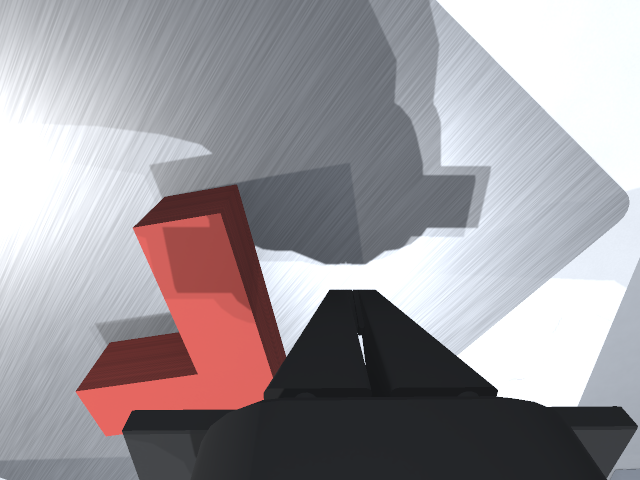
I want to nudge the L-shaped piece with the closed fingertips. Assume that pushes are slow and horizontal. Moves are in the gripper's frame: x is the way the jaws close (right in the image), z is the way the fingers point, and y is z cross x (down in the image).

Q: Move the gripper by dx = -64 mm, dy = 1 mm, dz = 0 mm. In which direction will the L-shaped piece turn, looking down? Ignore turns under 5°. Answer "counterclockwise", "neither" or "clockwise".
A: counterclockwise

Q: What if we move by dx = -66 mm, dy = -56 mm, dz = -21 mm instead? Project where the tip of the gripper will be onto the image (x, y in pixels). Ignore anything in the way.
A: [125, 167]

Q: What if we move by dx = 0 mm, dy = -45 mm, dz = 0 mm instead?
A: [358, 183]

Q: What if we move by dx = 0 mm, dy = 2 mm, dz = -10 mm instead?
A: [354, 313]
